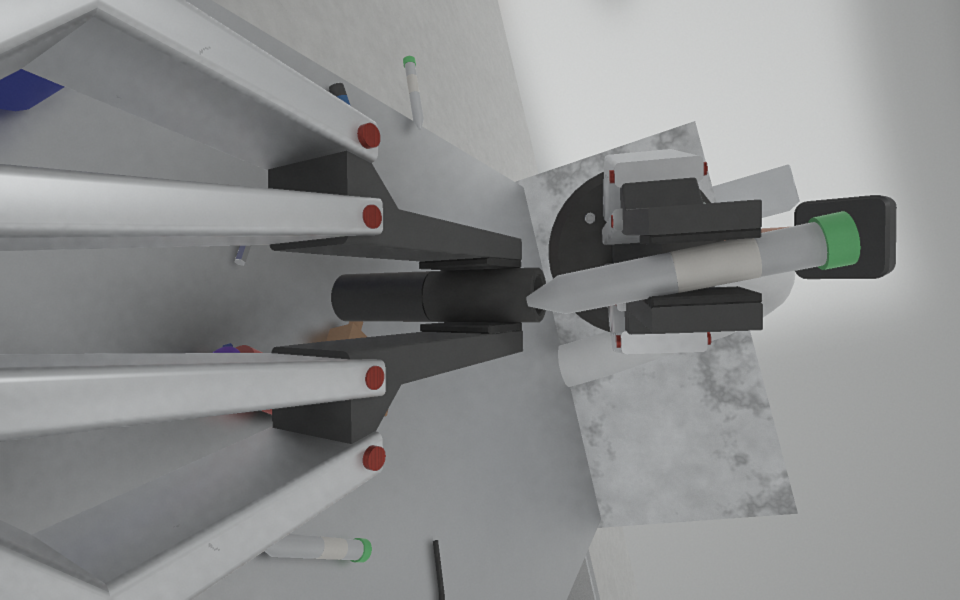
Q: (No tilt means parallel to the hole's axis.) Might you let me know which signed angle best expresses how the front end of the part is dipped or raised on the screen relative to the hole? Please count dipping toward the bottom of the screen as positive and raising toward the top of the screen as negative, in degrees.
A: +11°

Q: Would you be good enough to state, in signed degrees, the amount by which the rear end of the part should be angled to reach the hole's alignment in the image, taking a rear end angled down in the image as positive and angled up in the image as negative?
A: +11°

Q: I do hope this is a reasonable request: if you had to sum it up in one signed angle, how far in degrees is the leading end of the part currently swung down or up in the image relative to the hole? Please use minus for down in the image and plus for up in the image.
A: -11°

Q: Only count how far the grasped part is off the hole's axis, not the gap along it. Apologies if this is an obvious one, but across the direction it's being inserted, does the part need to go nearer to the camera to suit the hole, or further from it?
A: further

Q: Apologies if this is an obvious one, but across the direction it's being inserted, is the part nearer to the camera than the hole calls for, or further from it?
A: nearer

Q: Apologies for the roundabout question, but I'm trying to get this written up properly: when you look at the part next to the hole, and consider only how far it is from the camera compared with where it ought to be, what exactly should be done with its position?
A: Move it farther from the camera

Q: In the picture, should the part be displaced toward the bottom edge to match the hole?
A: No

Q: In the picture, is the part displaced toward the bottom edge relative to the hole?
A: Yes

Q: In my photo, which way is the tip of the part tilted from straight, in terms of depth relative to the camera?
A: Toward the camera

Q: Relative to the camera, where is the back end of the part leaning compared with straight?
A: Away from the camera

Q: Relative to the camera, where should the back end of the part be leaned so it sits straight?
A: Toward the camera
